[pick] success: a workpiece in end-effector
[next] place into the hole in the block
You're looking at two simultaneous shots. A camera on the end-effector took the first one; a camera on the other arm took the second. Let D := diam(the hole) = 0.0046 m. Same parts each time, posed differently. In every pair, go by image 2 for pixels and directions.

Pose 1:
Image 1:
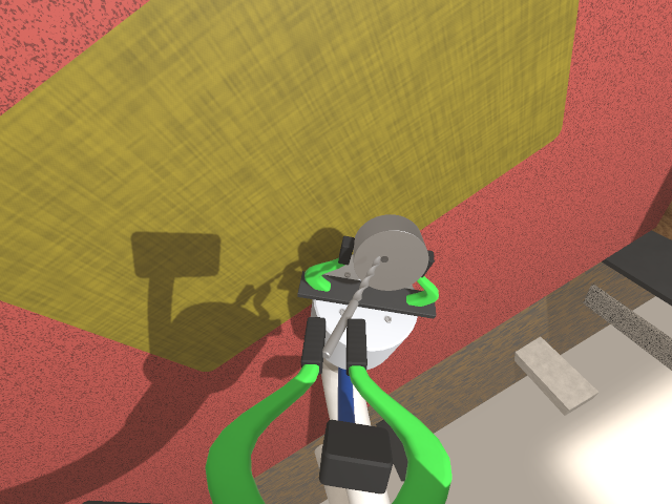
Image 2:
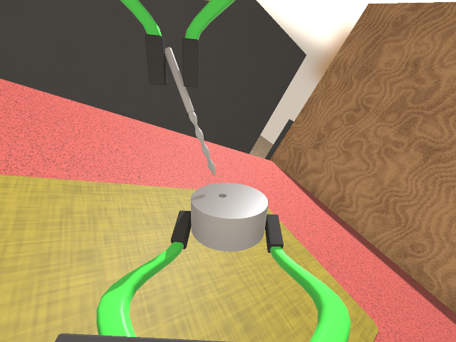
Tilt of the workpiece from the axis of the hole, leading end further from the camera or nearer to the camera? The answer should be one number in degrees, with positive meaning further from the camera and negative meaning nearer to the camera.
1
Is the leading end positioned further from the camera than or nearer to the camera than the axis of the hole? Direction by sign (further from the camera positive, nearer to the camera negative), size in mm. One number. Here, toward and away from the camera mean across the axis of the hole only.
6.8
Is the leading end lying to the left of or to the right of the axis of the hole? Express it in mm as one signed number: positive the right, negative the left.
-5.1
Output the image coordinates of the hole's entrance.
(222, 195)

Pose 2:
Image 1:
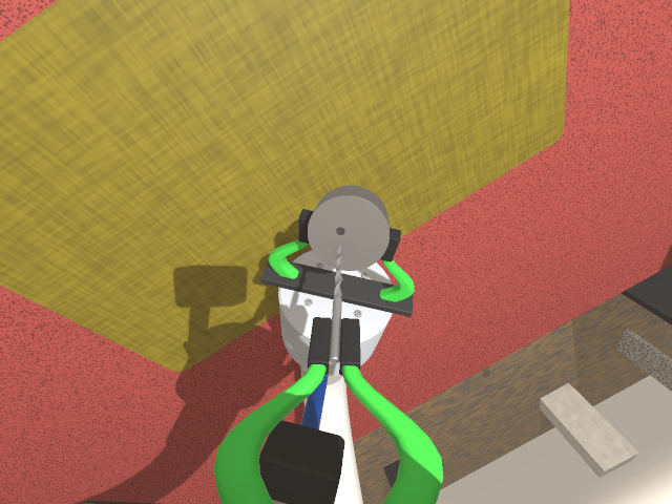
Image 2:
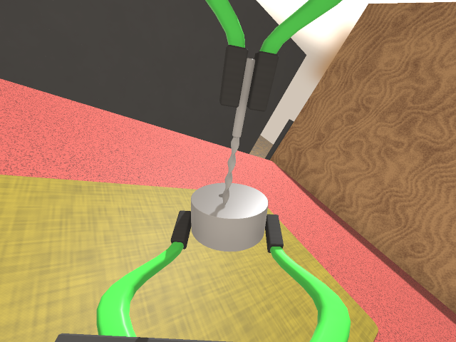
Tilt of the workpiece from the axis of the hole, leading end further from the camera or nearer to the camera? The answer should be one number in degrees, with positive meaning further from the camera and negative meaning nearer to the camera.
9
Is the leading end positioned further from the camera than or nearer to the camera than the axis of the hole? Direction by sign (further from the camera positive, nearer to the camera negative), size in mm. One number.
-9.0
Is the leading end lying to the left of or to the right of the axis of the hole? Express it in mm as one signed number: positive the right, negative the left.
1.1
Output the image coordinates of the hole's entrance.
(222, 195)

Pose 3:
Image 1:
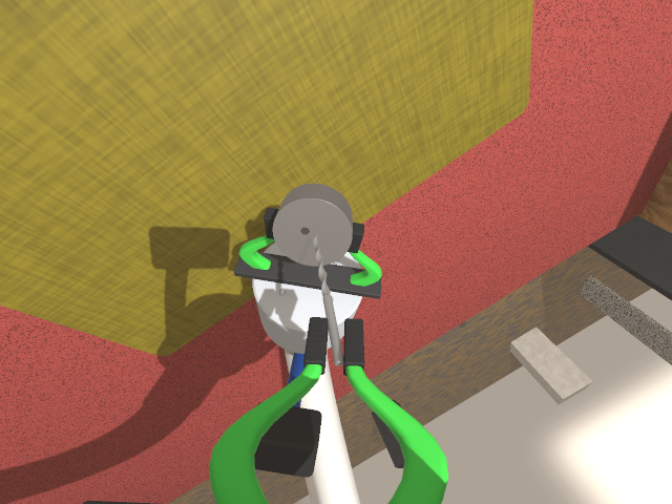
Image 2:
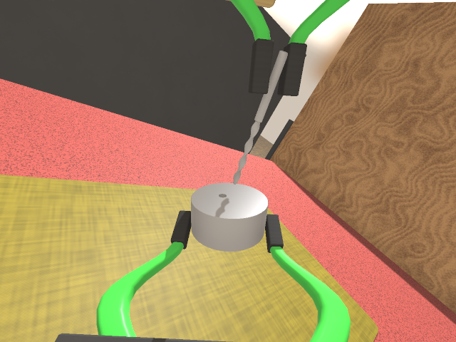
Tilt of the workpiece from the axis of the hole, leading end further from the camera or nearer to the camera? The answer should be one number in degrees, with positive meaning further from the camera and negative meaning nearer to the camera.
9
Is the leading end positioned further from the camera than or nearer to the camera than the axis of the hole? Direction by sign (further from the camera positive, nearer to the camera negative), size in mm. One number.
1.8
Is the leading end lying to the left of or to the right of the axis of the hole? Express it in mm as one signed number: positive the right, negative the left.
6.1
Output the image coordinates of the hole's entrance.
(222, 195)
